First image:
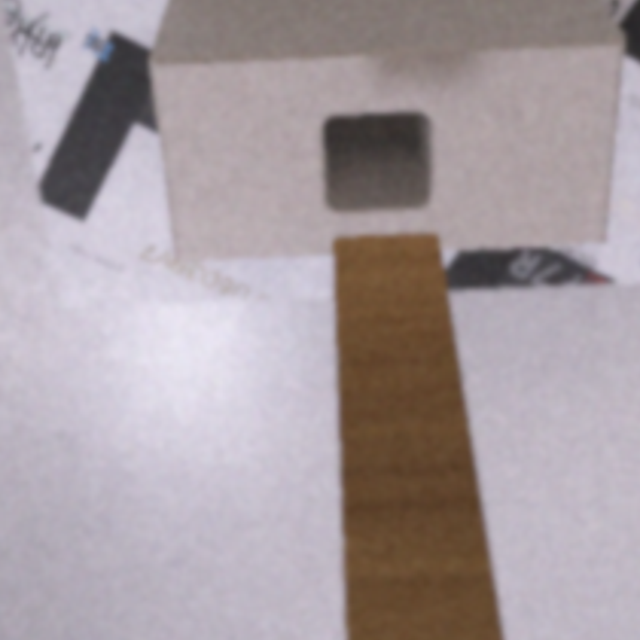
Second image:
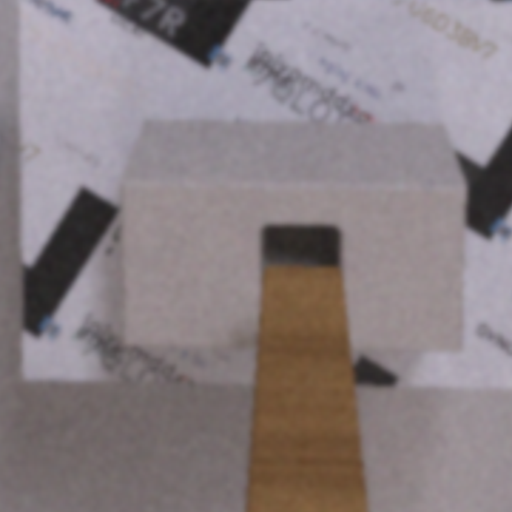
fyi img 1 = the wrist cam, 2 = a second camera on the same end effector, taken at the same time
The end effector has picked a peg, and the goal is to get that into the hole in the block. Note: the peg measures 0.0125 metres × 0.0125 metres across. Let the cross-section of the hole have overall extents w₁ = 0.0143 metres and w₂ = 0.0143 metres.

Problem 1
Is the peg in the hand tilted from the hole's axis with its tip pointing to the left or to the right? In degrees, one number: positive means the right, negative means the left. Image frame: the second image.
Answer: 0

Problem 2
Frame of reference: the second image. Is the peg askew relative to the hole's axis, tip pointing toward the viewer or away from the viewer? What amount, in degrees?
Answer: Away, 6°

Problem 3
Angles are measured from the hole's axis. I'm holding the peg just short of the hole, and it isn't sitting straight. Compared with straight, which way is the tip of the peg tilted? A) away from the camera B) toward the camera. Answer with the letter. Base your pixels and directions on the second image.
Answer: A

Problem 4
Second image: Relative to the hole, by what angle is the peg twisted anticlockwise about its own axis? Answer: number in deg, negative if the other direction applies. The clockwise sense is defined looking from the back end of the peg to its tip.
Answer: 0

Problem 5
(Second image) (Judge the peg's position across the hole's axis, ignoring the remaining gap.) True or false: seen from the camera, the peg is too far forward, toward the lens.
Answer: True

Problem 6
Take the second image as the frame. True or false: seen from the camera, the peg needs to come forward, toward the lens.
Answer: False
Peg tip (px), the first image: [386, 276]
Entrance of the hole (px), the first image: [377, 163]
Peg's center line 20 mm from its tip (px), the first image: [397, 393]
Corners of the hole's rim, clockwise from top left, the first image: [322, 116], [431, 111], [430, 207], [326, 212]
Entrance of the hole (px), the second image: [300, 264]
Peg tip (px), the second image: [302, 307]
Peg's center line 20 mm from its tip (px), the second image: [303, 372]
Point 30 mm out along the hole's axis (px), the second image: [300, 368]
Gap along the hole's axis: 21 mm
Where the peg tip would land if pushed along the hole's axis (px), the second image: [302, 239]
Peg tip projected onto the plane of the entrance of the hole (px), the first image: [376, 193]

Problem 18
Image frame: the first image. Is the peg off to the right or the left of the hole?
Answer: It's off to the left.

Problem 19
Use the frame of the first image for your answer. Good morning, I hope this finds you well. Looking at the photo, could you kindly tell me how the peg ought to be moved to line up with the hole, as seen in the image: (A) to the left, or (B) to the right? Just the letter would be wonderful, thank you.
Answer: B

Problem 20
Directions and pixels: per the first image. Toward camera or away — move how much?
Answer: 4 mm toward the camera.

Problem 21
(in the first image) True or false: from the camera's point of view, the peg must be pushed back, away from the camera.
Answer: False

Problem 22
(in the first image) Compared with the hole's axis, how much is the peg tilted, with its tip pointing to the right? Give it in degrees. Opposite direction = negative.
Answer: 1
